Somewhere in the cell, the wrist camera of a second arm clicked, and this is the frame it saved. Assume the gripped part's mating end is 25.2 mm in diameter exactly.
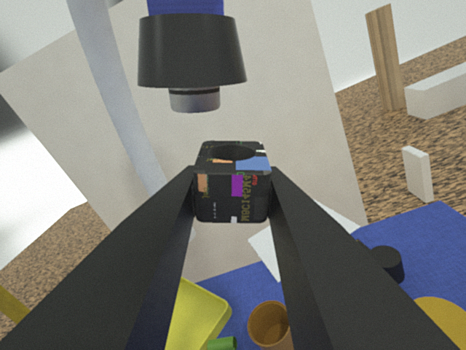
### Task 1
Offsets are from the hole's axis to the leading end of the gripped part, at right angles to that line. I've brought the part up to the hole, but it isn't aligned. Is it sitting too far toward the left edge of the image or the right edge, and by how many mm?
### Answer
The left edge, 19 mm
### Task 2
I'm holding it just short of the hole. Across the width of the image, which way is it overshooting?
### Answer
To the left.
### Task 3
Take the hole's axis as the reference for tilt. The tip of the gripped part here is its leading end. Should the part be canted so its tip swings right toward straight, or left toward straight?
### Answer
Left
